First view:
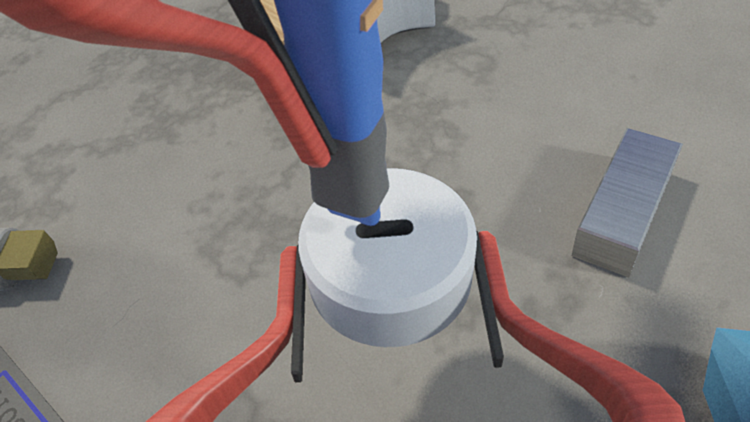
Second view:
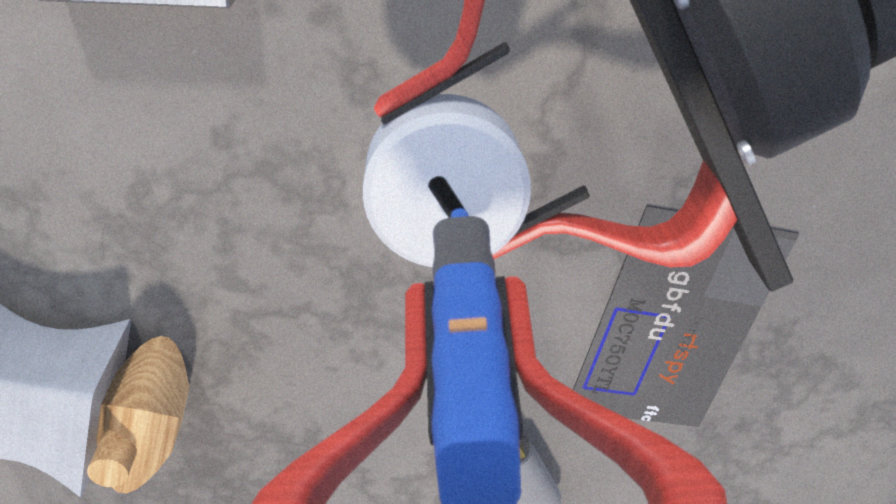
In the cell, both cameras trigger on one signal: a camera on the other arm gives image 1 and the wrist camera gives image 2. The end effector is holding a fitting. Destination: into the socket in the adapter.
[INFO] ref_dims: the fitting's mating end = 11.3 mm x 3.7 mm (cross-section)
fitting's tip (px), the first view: (353, 213)
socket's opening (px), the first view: (384, 228)
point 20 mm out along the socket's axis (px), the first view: (379, 162)
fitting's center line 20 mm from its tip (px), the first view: (344, 138)
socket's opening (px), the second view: (447, 199)
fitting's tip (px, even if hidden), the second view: (461, 231)
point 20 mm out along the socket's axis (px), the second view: (452, 240)
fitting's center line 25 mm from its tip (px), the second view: (465, 292)
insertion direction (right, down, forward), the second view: [-0.05, -0.46, 0.89]
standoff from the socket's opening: 5.4 mm
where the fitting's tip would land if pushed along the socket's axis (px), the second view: (459, 221)
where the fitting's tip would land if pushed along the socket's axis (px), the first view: (356, 229)
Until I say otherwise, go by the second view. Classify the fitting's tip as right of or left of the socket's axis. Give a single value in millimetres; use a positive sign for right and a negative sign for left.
1.9
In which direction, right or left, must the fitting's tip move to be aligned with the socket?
left
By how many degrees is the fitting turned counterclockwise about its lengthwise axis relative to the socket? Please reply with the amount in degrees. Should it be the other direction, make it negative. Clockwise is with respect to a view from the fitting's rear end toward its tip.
-27
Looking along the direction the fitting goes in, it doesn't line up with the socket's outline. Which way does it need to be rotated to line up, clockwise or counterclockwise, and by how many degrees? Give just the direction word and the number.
counterclockwise 27
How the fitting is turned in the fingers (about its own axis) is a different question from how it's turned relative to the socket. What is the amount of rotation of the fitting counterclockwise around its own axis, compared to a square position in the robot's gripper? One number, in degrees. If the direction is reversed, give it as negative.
0
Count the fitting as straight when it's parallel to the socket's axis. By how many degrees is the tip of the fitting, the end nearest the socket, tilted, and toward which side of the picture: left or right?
2° to the right
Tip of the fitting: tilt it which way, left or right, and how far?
2° to the left
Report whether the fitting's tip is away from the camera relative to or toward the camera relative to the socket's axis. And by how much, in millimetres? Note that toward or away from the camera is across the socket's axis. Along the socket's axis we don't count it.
away, 5.5 mm
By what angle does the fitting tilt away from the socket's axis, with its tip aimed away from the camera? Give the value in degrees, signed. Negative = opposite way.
0
